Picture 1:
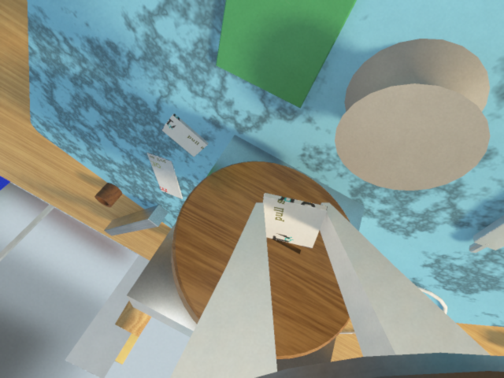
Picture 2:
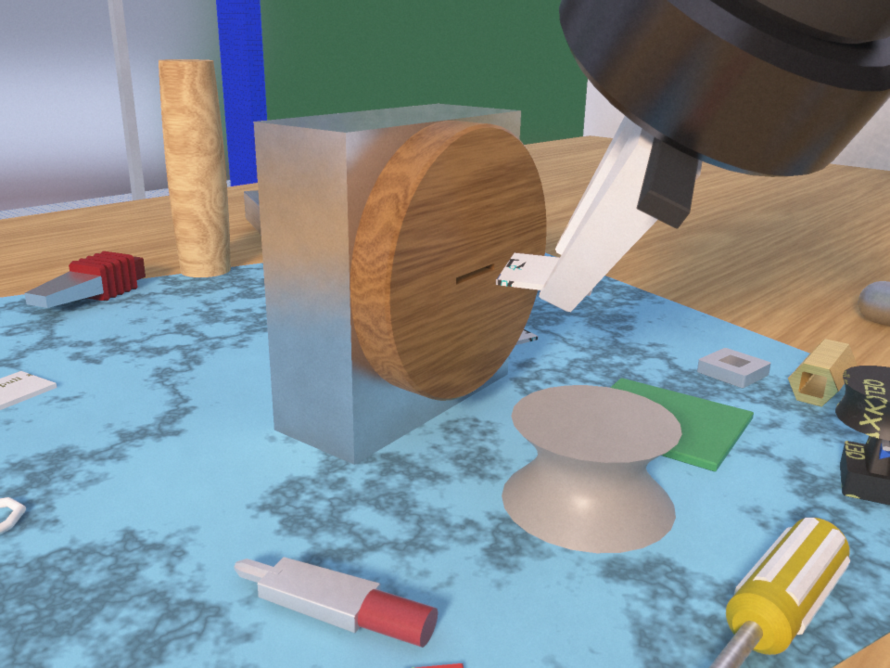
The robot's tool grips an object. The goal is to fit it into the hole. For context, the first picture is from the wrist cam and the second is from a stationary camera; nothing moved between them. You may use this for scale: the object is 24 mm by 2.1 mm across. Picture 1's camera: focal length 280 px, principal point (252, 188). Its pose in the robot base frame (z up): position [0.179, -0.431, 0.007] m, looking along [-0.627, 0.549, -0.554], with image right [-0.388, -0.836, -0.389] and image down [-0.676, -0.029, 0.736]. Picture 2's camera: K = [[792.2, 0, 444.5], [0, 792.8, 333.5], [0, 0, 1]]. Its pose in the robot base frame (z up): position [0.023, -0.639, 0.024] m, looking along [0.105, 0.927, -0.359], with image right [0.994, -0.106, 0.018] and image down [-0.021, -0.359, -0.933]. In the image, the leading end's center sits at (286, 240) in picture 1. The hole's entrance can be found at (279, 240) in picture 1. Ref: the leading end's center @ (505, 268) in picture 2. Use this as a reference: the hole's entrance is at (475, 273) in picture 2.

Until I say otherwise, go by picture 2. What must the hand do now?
Swing the object's back end 5.8° toward the bottom of the picture and 16.9° toward the viewer, pivoting on its leading end. Roll it 7.7° clockwise, as seen from its back end. Move the object 4.1 mm toward the bottom of the picture and 1.7 mm away from the viewer. Then guide it straight in.

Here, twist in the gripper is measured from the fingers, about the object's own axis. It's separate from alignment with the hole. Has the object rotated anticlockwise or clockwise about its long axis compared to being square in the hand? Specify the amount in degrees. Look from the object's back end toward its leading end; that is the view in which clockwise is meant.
15.2° clockwise
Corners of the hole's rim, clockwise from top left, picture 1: (259, 227), (301, 249), (299, 254), (257, 231)
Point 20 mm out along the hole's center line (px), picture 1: (295, 226)
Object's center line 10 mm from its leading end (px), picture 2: (533, 271)
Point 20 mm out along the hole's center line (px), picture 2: (522, 284)
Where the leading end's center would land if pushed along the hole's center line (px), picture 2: (475, 261)
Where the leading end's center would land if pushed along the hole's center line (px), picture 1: (277, 248)

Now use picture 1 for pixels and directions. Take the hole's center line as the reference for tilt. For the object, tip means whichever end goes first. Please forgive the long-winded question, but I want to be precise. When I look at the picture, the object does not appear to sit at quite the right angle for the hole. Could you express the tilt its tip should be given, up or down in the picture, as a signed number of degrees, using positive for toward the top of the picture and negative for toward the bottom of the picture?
+7.2°

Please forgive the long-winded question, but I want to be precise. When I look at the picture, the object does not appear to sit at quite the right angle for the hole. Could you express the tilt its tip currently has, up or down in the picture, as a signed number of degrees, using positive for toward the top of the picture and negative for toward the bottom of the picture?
-7.2°
